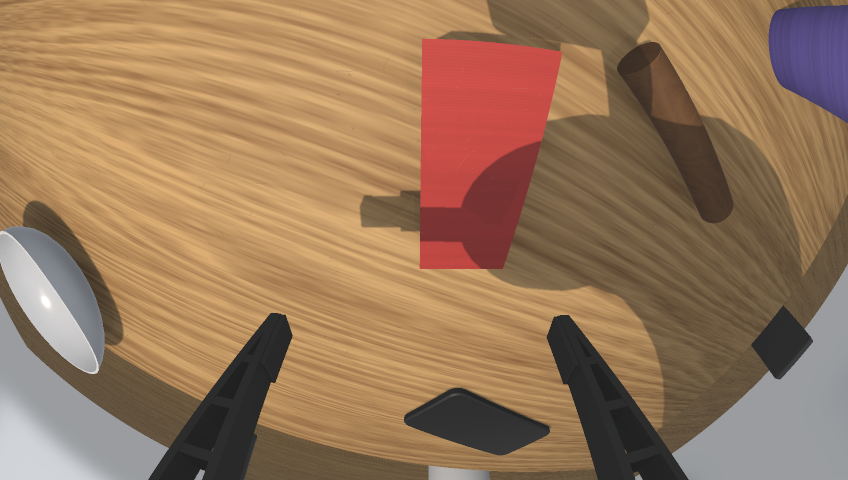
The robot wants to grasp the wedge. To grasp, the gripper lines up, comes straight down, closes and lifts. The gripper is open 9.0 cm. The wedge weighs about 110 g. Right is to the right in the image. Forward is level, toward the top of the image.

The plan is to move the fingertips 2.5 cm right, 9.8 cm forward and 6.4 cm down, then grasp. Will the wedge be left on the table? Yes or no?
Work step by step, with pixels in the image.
Open fingertips: (370, 21) and (582, 38)
Their height above the table: 1.5 cm
Way in: clear.
Between the pads: nothing. They close 0.5 cm to the side of it.
Answer: Yes

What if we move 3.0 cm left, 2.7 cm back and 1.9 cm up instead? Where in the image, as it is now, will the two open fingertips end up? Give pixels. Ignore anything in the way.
(227, 399) and (462, 419)

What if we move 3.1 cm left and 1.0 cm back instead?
(227, 335) and (459, 349)
